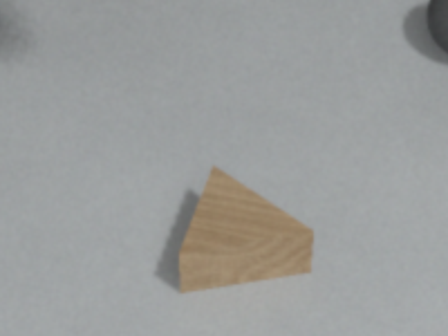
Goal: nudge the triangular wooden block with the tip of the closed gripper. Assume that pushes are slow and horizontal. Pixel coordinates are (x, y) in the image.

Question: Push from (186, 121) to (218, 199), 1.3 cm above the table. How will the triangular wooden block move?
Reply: It slides along with almost no turn.

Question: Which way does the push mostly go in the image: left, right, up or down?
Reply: down
